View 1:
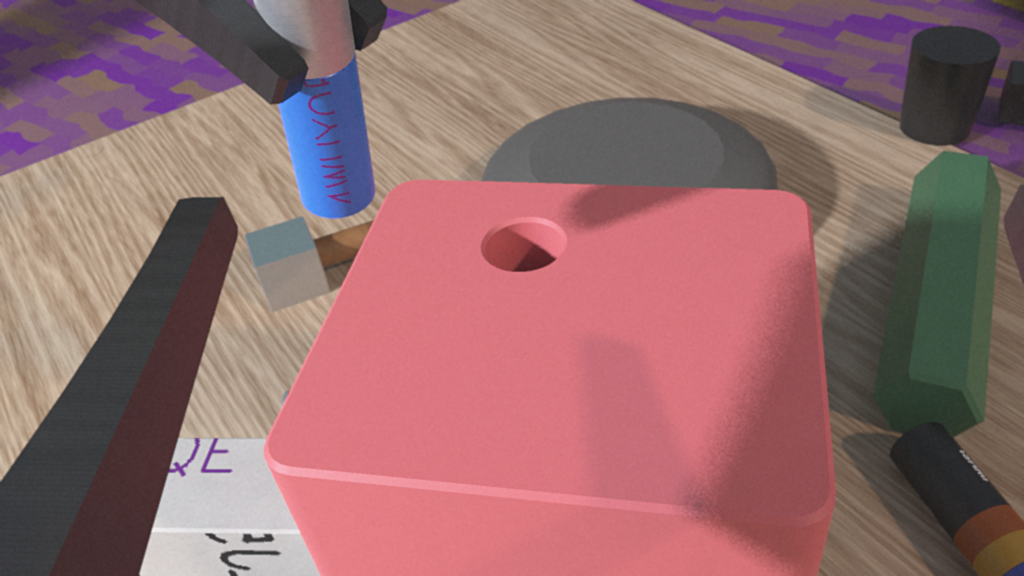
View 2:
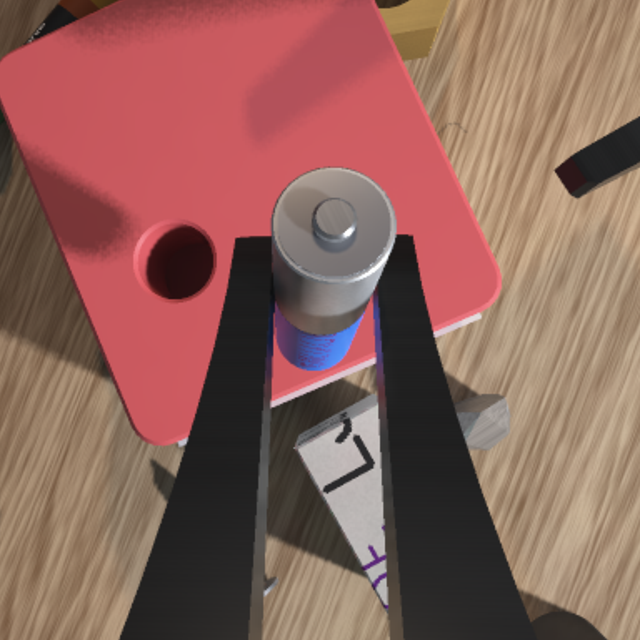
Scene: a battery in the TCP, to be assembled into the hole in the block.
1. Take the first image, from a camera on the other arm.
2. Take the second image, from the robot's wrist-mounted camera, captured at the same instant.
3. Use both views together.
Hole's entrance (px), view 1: [523, 243]
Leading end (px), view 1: [338, 194]
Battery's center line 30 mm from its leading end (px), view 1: [303, 8]
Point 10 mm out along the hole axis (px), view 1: [517, 195]
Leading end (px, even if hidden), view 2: [313, 334]
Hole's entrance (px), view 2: [174, 260]
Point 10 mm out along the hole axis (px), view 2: [162, 252]
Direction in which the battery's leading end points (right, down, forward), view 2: [0.04, 0.23, 0.97]
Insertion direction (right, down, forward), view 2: [0.09, 0.06, 0.99]
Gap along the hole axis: 22 mm
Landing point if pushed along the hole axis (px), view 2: [315, 338]
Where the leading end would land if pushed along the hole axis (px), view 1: [370, 304]
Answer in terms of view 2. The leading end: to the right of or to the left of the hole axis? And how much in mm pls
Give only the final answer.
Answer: Right, 24 mm
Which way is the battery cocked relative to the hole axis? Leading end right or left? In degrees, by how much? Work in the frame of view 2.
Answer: Left, 3.0 degrees
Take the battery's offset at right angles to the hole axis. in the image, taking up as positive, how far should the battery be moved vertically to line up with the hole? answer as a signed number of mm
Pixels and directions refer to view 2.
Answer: +13 mm
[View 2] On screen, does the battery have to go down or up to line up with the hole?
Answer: Up
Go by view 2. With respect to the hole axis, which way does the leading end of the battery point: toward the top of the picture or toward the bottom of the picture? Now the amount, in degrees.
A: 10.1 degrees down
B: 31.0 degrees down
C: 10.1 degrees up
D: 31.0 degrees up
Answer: A
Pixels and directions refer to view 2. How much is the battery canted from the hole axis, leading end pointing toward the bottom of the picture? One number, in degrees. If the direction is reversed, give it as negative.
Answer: 10.1
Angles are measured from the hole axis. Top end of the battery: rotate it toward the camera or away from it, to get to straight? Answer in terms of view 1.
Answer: Away
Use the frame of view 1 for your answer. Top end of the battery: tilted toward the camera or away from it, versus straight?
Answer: Toward
